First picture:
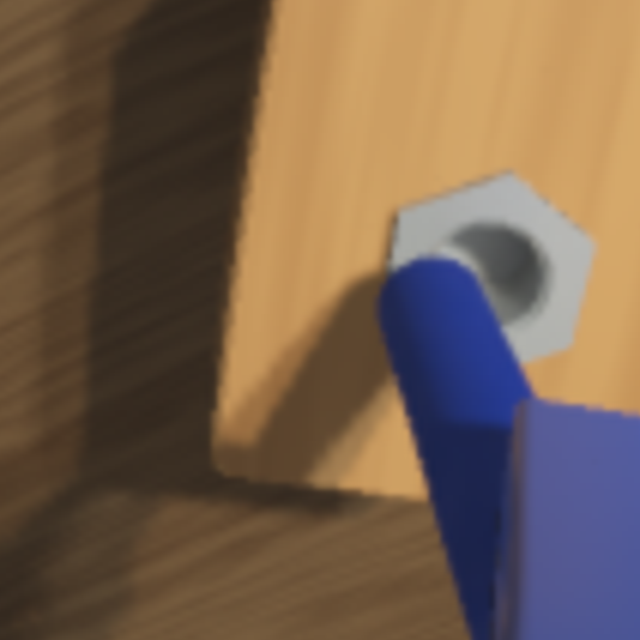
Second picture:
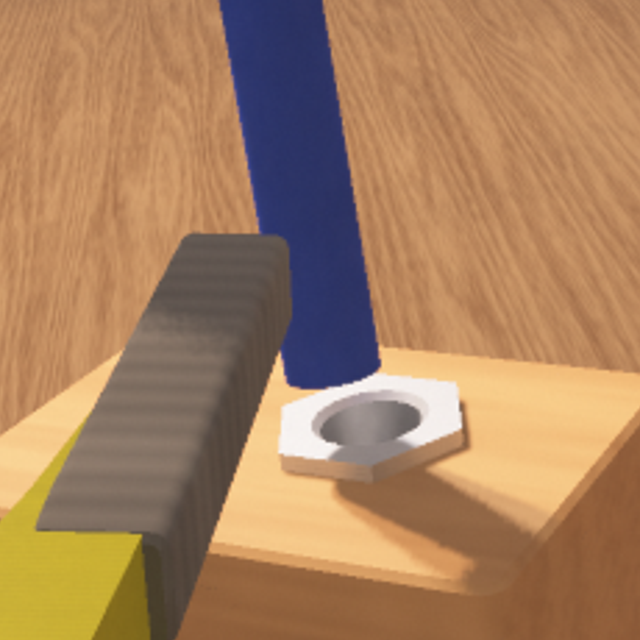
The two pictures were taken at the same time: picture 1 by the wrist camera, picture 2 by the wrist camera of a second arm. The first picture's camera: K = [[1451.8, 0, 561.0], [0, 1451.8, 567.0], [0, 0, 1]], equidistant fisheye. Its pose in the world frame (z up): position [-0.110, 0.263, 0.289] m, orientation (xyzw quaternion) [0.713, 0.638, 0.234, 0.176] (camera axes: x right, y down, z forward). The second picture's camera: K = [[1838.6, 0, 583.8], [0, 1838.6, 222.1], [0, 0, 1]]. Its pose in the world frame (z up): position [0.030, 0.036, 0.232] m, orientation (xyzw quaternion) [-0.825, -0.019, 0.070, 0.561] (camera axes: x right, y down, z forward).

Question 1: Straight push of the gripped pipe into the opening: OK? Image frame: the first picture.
Not yet. Tilt the gripped pipe's tail end 6° to the left and 2° away from the viewer, pivoting on its tip. Move the gripped pipe 7.4 mm to the right and 2.1 mm away from the viewer. Then push it straight in.
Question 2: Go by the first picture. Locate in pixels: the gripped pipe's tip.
[431, 307]
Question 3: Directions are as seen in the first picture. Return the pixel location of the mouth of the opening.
[487, 281]
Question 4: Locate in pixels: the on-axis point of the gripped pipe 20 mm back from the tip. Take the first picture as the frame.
[454, 368]
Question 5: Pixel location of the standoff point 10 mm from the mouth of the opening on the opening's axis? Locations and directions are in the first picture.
[492, 311]
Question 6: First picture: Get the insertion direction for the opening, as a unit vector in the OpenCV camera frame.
[-0.11, -0.55, 0.83]
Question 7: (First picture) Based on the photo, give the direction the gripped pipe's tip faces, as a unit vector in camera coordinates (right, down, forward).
[-0.21, -0.50, 0.84]
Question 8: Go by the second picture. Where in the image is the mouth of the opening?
[370, 417]
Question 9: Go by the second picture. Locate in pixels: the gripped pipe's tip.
[333, 372]
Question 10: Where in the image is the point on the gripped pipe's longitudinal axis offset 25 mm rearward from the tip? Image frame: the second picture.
[304, 198]
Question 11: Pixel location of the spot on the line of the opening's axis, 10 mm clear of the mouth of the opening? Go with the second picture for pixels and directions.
[360, 354]
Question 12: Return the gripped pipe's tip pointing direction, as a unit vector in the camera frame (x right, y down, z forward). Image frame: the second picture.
[0.12, 0.96, 0.25]
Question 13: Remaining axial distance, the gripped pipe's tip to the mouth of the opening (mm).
11.0 mm
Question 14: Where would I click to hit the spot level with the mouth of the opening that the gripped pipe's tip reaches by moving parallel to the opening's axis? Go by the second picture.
[344, 442]
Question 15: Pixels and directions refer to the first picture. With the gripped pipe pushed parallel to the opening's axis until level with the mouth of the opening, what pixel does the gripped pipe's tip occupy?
[428, 274]
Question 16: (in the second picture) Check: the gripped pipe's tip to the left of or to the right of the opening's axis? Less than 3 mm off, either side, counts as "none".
left
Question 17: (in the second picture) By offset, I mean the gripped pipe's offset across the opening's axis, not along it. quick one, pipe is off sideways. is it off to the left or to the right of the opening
to the left
